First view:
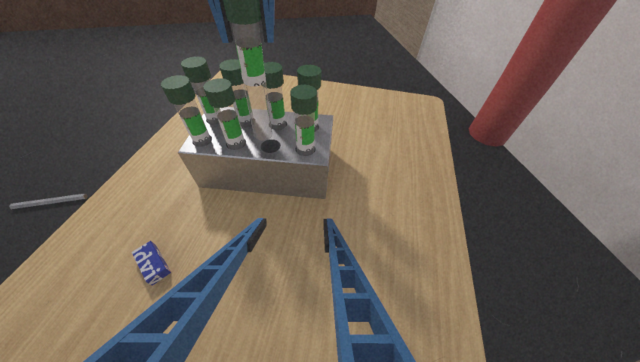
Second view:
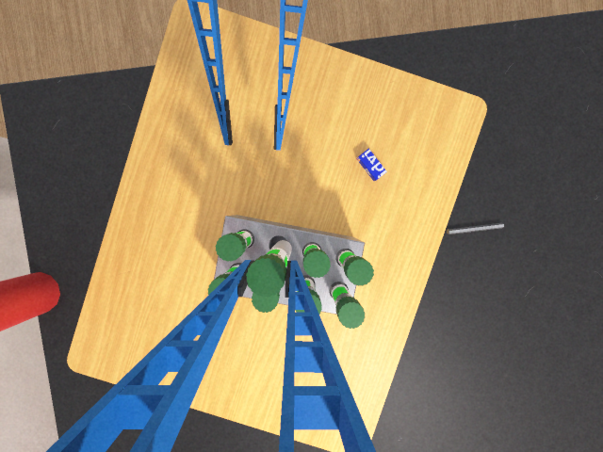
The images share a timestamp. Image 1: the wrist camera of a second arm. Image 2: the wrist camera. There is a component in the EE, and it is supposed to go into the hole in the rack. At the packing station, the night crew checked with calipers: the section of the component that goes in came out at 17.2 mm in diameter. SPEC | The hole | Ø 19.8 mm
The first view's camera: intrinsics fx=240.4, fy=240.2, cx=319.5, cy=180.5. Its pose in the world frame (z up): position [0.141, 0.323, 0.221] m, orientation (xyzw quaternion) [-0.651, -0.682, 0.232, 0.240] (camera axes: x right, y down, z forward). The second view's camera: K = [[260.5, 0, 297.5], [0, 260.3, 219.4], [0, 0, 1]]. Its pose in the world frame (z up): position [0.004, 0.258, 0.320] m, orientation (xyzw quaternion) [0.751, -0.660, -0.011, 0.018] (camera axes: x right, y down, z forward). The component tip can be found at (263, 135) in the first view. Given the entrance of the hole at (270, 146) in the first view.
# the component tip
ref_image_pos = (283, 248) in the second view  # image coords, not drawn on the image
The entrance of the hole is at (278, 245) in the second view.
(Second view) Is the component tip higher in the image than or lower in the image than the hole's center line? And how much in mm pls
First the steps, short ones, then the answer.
Tip at (283, 248), hole at (278, 245)
Gap along the axis ≈ 12.7 mm
Pushed straight in, it lands at (283, 247)
Its miss has a component of 1.8 px down in the image
Scale that way ≈ 0.98 px/mm
Offset = 1.8 / 0.98 = 1.8 mm
Answer: 1.8 mm lower

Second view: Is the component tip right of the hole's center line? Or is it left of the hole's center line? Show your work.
Tip at (283, 248), hole at (278, 245)
Gap along the axis ≈ 12.7 mm
Pushed straight in, it lands at (283, 247)
Its miss has a component of 5.2 px right
Scale that way ≈ 0.98 px/mm
Offset = 5.2 / 0.98 = 5.3 mm
Answer: right

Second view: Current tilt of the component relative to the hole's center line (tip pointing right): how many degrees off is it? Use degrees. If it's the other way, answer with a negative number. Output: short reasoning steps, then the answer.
Tip at (283, 248)
50 mm back along its center line: (277, 257)
If it were straight, that would be at (279, 258)
The difference has a component of 2.3 px left
At about 1.28 px/mm, that's 2.3 / 1.28 = 1.8 mm
Its back end leans asin(1.8 / 50) = 2° that way, so its tip points right
Answer: 2
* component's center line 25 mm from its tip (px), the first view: (259, 113)
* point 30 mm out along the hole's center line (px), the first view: (266, 121)
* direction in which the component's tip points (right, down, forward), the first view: [-0.06, 0.62, 0.78]
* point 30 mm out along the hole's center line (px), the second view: (276, 249)
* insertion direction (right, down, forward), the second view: [-0.01, -0.04, 1.00]
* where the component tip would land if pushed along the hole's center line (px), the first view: (265, 145)

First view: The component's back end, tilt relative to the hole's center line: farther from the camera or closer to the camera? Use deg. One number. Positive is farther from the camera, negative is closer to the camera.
-1
